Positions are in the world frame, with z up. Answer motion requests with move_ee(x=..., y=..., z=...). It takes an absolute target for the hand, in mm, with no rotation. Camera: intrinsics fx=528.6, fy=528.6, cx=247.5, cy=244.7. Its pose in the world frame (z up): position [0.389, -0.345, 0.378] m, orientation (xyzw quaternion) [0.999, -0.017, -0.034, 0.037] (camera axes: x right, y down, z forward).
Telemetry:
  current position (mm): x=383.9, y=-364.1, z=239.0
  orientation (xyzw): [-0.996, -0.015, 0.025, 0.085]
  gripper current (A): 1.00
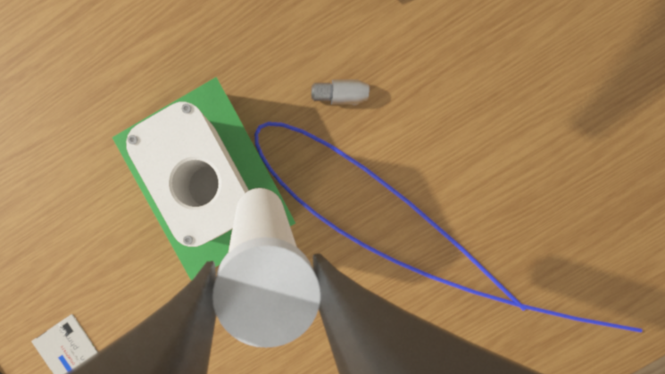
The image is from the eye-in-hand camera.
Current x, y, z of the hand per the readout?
x=383.9, y=-364.1, z=239.0
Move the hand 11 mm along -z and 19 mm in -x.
move_ee(x=364.9, y=-364.1, z=228.0)
